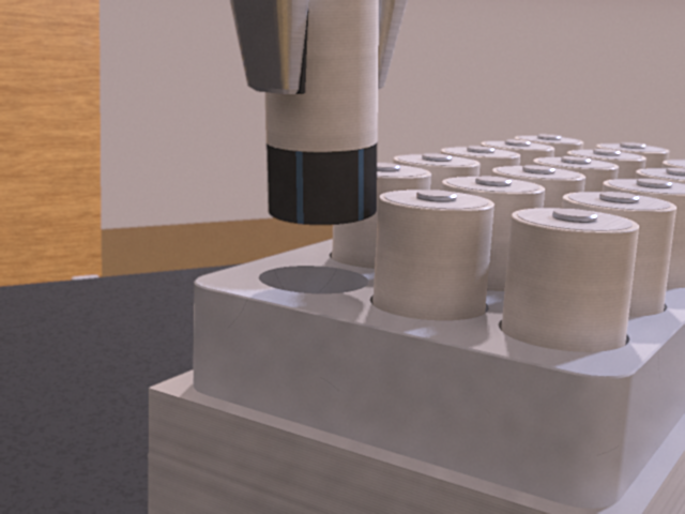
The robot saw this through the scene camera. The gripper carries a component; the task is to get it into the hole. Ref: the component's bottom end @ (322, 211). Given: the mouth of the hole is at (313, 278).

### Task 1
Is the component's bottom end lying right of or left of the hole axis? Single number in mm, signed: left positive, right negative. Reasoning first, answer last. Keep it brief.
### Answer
Tip at (322, 211), hole at (313, 278)
Gap along the axis ≈ 18.1 mm
Pushed straight in, it lands at (319, 285)
Its miss has a component of 5.5 px right
Scale that way ≈ 4.07 px/mm
Offset = 5.5 / 4.07 = 1.4 mm
So: -1.4

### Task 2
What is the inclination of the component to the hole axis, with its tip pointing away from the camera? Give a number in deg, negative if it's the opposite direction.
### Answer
4

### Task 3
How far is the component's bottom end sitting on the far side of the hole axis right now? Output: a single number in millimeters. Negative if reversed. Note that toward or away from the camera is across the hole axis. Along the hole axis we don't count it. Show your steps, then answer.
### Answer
Tip at (322, 211), hole at (313, 278)
Gap along the axis ≈ 18.1 mm
Pushed straight in, it lands at (319, 285)
Its miss has a component of 5.8 px closer to the camera
Scale that way ≈ 1.04 px/mm
Offset = 5.8 / 1.04 = 5.6 mm
So: -5.6

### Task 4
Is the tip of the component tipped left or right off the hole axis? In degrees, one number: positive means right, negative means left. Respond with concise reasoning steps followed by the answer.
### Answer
Tip at (322, 211)
30 mm back along its center line: (321, 85)
If it were straight, that would be at (327, 84)
The difference has a component of 6.6 px left
At about 4.33 px/mm, that's 6.6 / 4.33 = 1.5 mm
Its upper end leans asin(1.5 / 30) = 3° that way, so its tip points right
So: 3
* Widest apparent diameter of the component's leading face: 108 px
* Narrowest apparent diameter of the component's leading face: 28 px
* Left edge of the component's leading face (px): (268, 212)
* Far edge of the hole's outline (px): (314, 265)
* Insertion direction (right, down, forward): [-0.05, 0.98, 0.21]
